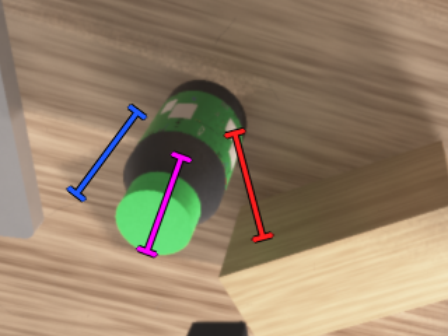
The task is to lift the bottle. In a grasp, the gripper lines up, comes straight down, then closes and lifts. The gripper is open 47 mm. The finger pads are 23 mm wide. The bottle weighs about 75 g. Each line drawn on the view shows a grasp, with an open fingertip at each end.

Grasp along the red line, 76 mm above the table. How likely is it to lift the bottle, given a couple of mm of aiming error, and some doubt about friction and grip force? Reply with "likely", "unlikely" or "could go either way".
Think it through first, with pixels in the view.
Open fingertips: (234, 133) and (262, 237)
Way in: clear.
Between the pads: nothing. They close 5 mm to the side of it.
Answer: unlikely
